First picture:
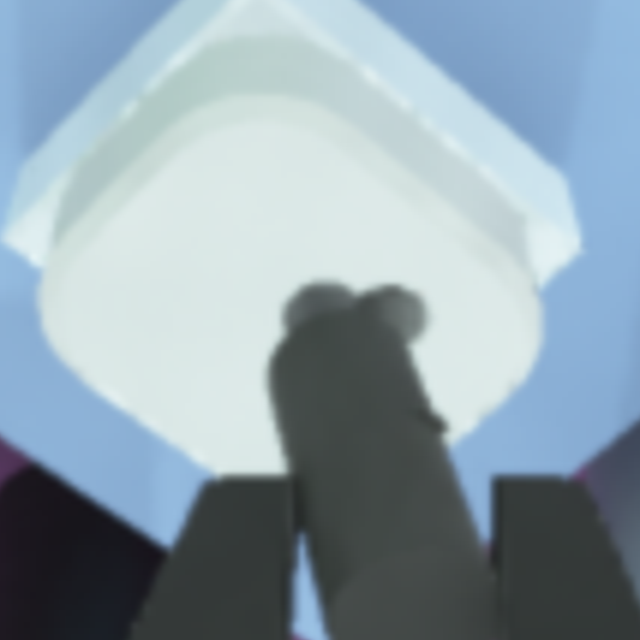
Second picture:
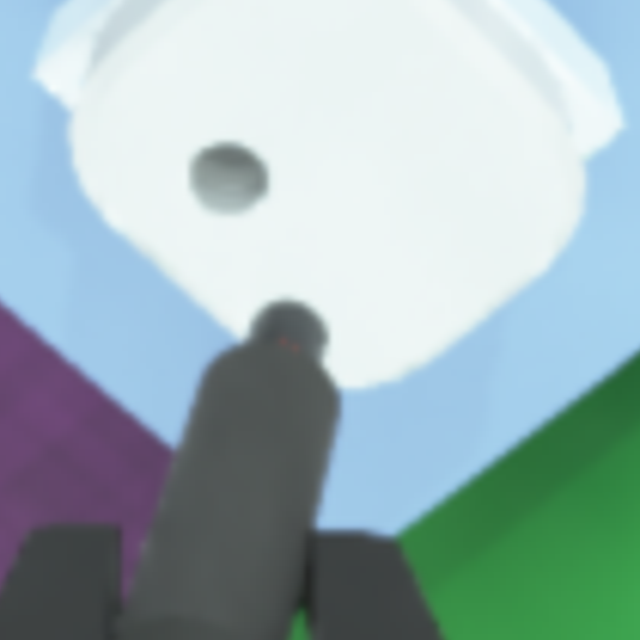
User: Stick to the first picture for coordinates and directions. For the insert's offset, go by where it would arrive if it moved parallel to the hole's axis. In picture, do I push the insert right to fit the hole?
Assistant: Yes
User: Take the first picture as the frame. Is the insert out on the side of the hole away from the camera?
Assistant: No
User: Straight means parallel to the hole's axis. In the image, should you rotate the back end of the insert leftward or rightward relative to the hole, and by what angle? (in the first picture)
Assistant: Leftward, 8°
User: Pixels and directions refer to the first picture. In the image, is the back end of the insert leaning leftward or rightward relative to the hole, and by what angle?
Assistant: Rightward, 8°
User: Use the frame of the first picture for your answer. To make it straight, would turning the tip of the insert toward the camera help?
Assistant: Yes
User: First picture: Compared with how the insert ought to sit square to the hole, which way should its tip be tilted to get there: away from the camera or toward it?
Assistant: Toward it
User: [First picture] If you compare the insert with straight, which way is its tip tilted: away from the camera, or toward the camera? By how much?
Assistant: Away from the camera, 3 degrees
